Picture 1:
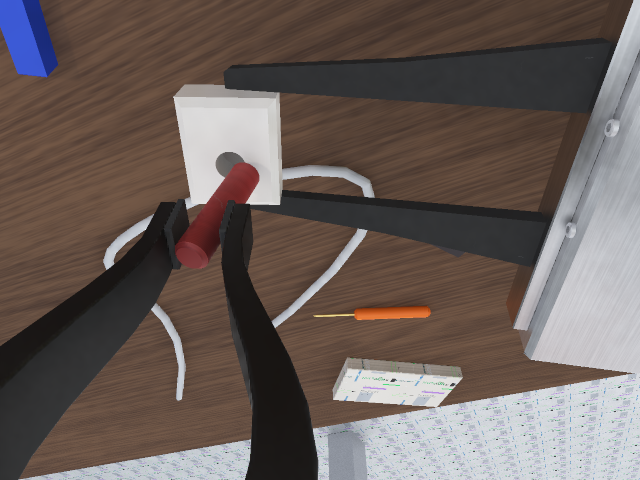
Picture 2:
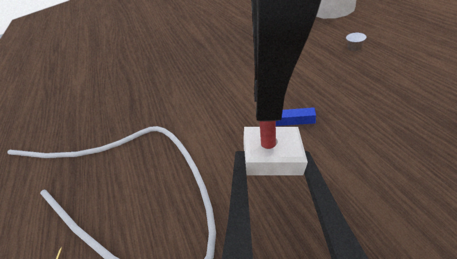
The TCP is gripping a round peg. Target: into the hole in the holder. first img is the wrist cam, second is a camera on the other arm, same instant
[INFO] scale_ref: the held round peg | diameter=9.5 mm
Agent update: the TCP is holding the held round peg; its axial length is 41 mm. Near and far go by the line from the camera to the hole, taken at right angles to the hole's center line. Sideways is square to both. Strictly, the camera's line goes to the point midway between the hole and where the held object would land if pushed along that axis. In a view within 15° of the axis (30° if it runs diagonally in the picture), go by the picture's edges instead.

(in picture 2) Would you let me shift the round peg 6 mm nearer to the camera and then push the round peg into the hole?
No. That move goes the wrong way. Swing the round peg's rear end 9.7° to the right and 12.1° nearer to the camera, pivoting on its leading end. Move the round peg 6 mm further from the camera. Then slide it straight in.
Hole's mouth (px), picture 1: (230, 165)
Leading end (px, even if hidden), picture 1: (247, 173)
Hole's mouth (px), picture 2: (270, 140)
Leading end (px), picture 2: (268, 145)
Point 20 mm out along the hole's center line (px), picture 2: (273, 118)
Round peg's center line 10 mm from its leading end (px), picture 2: (267, 132)
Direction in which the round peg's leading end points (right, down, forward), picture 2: [0.12, 0.85, 0.51]
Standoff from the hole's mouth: 2 mm
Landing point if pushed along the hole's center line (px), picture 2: (268, 147)
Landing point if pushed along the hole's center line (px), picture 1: (247, 170)
